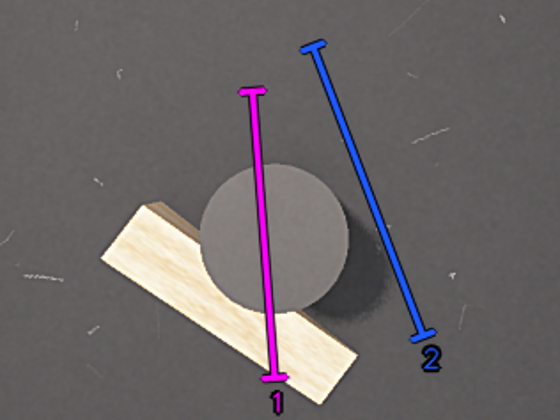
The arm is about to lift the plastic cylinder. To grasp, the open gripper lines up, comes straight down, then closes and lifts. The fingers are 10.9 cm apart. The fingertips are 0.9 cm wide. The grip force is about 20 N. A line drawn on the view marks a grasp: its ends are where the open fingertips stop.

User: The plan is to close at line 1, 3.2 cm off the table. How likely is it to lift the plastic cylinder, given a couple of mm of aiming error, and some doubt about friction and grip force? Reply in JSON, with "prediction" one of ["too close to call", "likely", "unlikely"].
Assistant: {"prediction": "likely"}
